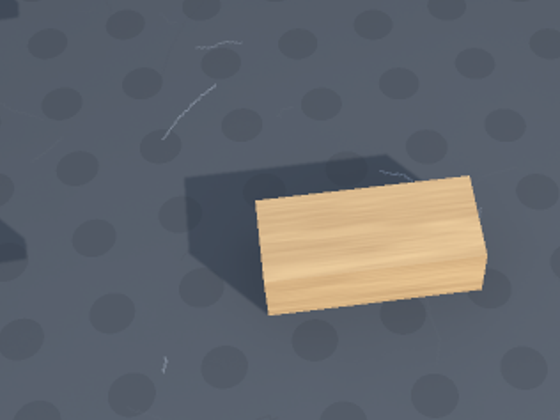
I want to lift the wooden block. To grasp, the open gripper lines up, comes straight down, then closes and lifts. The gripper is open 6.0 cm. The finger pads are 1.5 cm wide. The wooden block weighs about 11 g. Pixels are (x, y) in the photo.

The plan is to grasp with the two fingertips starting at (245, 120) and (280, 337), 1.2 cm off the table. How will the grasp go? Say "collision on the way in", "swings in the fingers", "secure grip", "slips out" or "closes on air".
secure grip
